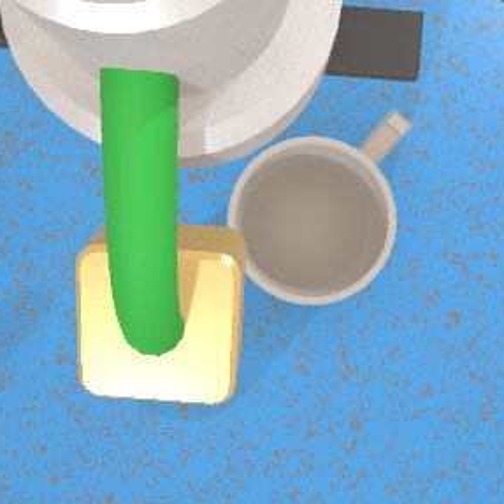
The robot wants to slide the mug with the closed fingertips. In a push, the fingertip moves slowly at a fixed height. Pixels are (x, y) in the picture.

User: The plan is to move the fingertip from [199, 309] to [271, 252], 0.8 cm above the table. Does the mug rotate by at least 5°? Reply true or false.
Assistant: false
